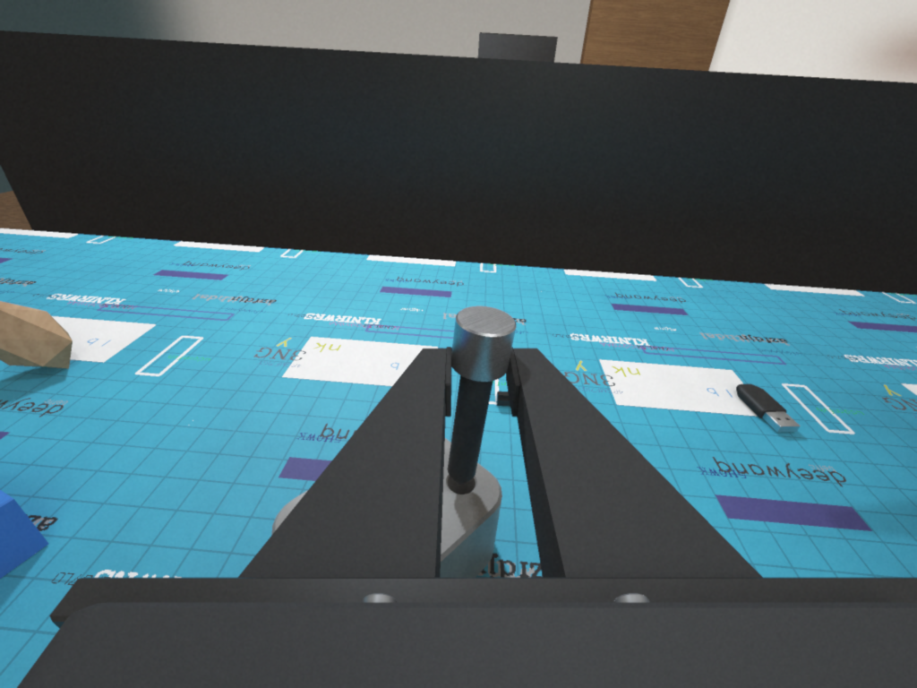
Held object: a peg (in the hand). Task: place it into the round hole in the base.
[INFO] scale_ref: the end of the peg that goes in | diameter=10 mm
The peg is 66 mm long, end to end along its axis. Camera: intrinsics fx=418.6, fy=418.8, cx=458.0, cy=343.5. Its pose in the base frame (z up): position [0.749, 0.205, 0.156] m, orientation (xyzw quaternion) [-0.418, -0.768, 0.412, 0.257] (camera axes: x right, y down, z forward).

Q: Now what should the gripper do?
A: Swing the peg's tail end 3 deg to the left, pivoting on its tip. Move the peg 1 mm to the right and 2 mm further from the camera. Then slide it straight in.
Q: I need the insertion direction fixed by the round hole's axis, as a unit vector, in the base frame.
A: [0.00, 0.00, -1.00]
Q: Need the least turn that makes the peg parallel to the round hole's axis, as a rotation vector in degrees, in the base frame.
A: [3, 2, 0]
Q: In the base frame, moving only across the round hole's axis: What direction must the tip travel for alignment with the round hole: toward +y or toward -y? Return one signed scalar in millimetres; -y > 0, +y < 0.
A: 0
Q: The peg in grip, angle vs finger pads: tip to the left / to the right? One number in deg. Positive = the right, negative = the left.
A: -6
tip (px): x=459, y=481
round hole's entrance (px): x=461, y=481
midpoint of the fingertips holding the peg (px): x=479, y=362
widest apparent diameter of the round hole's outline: 28 px
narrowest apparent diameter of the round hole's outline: 23 px
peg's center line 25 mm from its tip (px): x=468, y=430
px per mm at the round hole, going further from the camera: 2.2
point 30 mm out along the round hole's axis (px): x=466, y=419
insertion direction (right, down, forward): [-0.05, 0.85, 0.53]
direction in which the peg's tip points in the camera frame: [-0.11, 0.85, 0.52]
